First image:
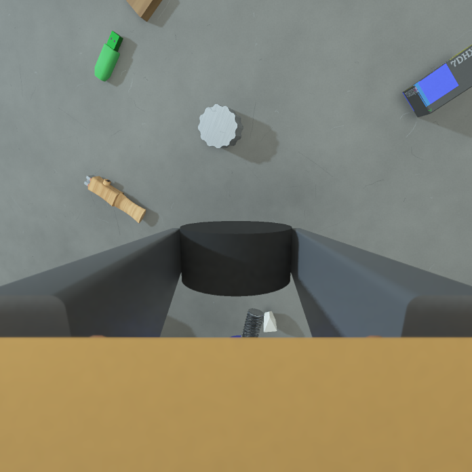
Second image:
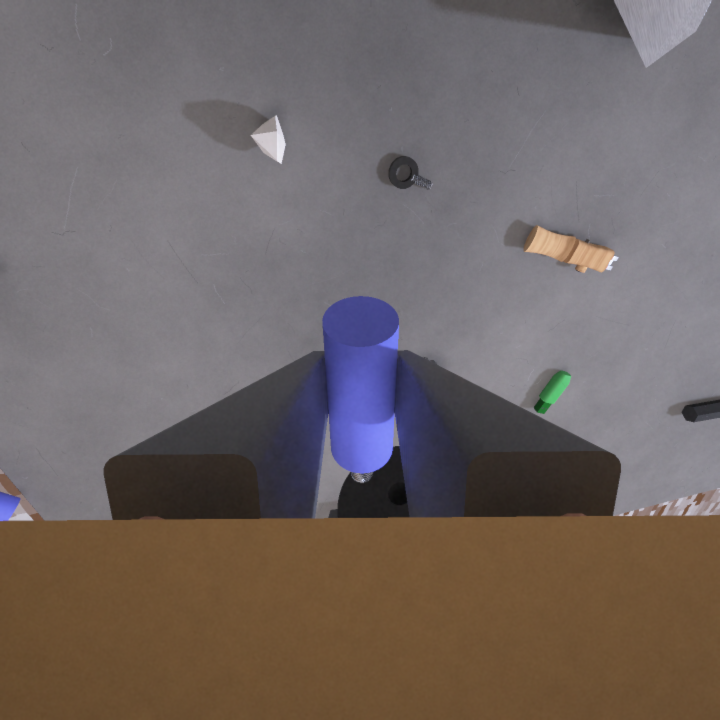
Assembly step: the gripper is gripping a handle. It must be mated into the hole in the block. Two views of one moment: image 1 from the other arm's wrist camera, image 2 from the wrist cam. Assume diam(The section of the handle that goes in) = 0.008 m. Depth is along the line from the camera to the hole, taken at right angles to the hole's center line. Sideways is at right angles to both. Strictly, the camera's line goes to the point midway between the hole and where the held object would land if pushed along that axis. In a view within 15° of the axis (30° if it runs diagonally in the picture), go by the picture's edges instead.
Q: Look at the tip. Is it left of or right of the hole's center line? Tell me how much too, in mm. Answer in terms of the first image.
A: Right, 10.3 mm
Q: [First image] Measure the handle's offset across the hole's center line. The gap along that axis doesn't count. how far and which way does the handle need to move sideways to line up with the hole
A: 10.3 mm left
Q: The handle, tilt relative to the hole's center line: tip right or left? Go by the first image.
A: Right
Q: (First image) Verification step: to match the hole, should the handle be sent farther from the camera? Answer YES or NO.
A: NO
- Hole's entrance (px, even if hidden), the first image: (233, 275)
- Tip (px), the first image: (256, 311)
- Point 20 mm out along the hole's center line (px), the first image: (233, 317)
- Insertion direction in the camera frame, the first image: [0.00, -0.99, -0.15]
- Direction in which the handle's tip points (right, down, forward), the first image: [0.24, -0.96, -0.15]
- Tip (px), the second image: (362, 473)
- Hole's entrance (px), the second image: (399, 492)
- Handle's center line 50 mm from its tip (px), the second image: (361, 380)
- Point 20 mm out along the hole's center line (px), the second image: (389, 466)
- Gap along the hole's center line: 17.4 mm
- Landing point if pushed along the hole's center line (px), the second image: (372, 494)
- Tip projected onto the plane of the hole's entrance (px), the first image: (256, 275)
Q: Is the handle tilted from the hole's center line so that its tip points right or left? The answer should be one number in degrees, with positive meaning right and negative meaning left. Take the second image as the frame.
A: -13
